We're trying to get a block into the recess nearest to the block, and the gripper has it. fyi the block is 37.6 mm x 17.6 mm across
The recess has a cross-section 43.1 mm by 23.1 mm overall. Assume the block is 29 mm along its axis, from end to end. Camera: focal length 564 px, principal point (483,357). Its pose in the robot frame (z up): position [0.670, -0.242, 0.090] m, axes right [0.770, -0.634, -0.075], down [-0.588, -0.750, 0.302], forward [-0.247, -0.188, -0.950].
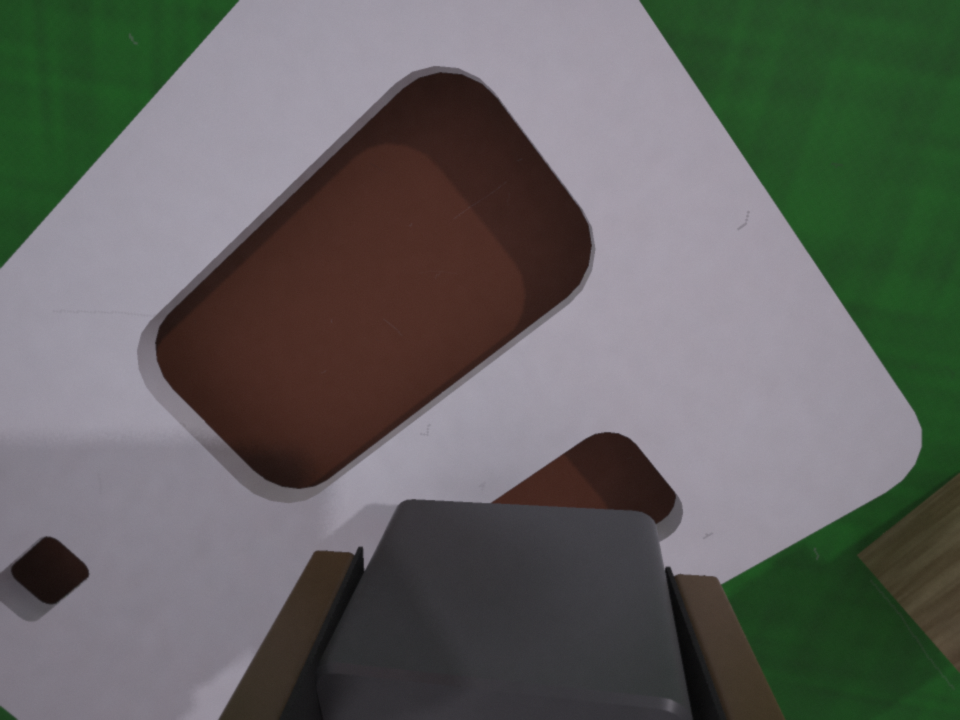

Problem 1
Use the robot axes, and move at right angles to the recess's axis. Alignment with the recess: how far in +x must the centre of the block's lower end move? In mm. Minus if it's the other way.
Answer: 0

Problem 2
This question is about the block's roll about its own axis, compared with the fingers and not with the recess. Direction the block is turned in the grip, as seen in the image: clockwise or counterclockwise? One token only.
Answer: counterclockwise

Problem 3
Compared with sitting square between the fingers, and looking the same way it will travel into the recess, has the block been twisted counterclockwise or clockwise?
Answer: counterclockwise

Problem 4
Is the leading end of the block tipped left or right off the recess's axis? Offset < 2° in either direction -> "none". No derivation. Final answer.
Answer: right

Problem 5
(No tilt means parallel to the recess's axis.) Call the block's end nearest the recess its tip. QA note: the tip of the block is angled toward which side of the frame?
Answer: Right

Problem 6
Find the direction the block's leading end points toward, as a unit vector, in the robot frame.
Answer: [0.11, 0.00, -0.99]

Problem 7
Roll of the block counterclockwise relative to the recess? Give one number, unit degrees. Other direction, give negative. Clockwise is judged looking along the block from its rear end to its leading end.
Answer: -37

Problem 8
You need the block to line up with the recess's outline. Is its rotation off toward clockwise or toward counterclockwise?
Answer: It's off toward clockwise.

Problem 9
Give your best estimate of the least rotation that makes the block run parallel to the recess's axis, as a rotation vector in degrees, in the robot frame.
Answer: [0, 7, 0]

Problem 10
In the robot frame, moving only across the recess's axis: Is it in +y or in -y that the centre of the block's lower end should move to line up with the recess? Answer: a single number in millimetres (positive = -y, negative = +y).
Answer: 8

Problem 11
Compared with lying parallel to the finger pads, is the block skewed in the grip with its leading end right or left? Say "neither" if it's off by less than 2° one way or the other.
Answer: right

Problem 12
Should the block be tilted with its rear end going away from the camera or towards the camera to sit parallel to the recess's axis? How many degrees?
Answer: towards, 4°

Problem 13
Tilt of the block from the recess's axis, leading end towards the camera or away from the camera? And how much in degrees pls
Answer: towards, 4°

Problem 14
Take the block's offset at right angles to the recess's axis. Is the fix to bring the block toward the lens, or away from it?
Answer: Away from the lens, 7 mm.

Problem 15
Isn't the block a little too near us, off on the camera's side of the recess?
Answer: Yes

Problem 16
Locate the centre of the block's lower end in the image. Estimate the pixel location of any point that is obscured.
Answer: (522,551)

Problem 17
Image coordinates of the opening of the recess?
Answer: (551,537)

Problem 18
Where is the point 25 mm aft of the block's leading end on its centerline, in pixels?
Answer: (499,711)

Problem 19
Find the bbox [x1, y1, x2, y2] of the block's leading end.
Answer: [398, 499, 652, 604]

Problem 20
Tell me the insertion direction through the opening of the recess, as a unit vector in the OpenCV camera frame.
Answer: [0.07, -0.30, 0.95]

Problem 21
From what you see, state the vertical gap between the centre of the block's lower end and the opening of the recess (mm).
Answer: 13 mm

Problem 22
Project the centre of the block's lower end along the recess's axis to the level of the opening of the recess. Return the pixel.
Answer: (523,504)

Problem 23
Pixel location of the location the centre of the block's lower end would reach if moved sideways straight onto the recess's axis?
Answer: (554,588)
